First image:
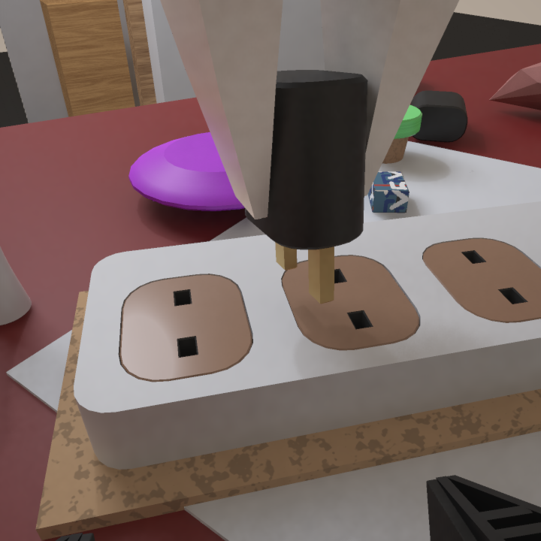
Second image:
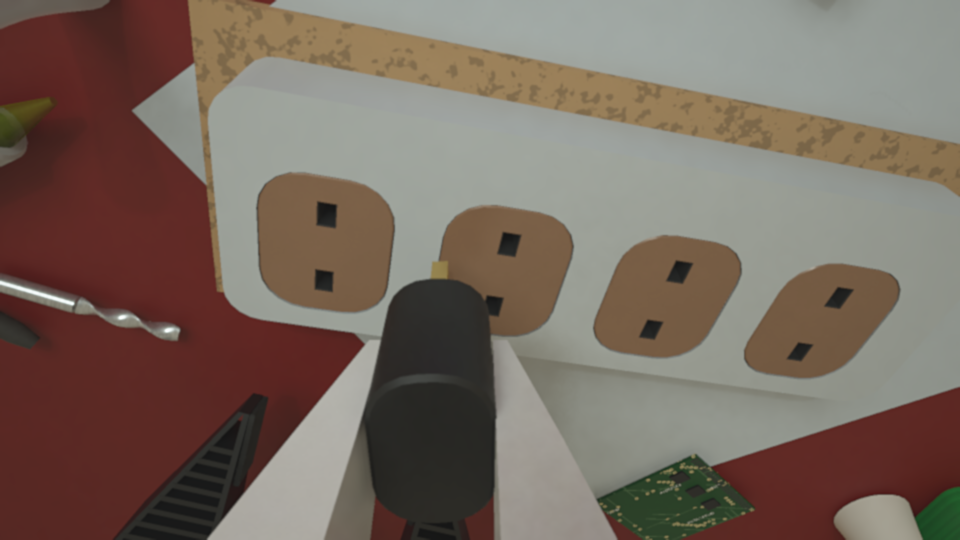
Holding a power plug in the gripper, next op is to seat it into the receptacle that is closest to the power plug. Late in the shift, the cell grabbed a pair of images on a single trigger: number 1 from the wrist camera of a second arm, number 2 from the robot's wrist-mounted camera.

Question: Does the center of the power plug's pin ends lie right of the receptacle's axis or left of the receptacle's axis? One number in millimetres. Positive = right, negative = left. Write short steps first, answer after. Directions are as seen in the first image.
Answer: Tip at (302, 281), receptacle at (347, 296)
Gap along the axis ≈ 11.6 mm
Pushed straight in, it lands at (302, 313)
Its miss has a component of 43.9 px left
Scale that way ≈ 3.39 px/mm
Offset = 43.9 / 3.39 = 12.9 mm
=> -12.9

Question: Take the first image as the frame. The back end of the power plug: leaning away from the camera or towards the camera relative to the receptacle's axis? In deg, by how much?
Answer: 9° away

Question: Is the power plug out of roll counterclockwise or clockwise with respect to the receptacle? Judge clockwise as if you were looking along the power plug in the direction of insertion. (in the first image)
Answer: counterclockwise

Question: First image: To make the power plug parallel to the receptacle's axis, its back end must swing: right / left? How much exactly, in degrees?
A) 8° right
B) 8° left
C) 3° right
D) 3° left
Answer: C

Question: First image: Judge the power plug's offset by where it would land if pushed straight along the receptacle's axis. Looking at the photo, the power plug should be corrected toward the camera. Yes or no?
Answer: No

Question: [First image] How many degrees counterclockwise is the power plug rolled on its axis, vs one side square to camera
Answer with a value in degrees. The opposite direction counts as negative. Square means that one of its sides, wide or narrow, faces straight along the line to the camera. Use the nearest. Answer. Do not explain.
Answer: +25
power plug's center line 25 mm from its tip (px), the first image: (300, 193)
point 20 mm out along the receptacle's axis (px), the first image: (351, 239)
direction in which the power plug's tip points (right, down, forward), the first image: [0.05, 0.90, 0.43]
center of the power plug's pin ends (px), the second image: (441, 307)
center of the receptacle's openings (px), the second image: (500, 276)
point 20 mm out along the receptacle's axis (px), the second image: (502, 324)
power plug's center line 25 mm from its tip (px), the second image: (438, 364)
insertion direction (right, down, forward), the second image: [0.00, -0.59, 0.80]
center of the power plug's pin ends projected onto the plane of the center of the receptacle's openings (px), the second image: (444, 281)
